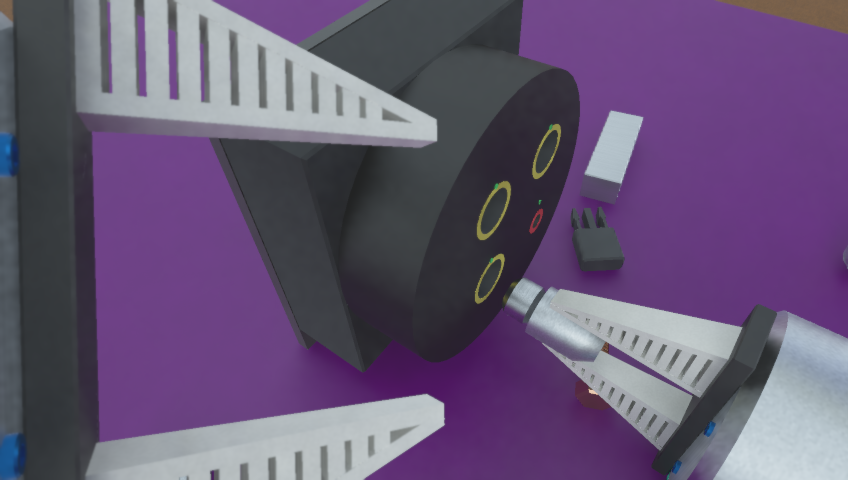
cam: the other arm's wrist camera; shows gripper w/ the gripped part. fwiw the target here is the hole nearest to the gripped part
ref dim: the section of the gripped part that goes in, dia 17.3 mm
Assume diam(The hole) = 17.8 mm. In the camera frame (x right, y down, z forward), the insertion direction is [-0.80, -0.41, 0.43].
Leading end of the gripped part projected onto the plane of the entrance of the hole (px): (495, 284)
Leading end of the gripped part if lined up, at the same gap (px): (504, 286)
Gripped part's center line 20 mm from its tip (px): (552, 317)
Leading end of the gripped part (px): (509, 292)
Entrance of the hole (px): (489, 278)
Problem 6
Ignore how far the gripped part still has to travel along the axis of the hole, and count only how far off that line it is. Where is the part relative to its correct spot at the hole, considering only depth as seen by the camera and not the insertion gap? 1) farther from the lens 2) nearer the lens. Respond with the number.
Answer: 1
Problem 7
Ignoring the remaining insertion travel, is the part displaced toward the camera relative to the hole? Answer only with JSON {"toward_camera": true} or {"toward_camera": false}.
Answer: {"toward_camera": false}
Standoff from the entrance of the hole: 6.9 mm
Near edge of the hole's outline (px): (483, 275)
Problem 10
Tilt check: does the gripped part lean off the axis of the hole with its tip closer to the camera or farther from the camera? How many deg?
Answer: 4° closer
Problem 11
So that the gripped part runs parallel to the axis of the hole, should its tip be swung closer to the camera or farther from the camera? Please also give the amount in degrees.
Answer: 4° farther
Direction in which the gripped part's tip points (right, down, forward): [-0.80, -0.47, 0.37]
